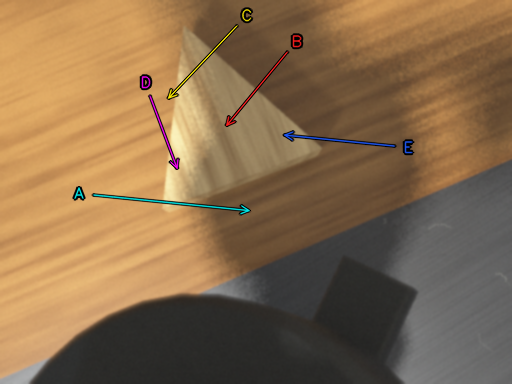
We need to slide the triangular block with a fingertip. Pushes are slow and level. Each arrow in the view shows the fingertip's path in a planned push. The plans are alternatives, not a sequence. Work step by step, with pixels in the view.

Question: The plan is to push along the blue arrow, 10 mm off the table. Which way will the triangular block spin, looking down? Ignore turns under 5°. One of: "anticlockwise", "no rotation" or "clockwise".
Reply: Center of mass: [223, 131]
Path: [394, 146] to [284, 135]
Looking along the push, its line passes 1 mm right of the center of mass.
The fingertip meets that side 53° from head-on, so it slides along it, and the force ends up left of the center of mass.
That turns it clockwise.
Answer: clockwise

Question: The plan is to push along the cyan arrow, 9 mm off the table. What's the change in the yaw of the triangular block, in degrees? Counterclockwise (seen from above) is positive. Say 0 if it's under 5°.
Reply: Center of mass: [223, 131]
Path: [93, 194] to [248, 210]
Looking along the push, its line passes 30 mm right of the center of mass.
Pushing on the right turns it counterclockwise.
Answer: 52
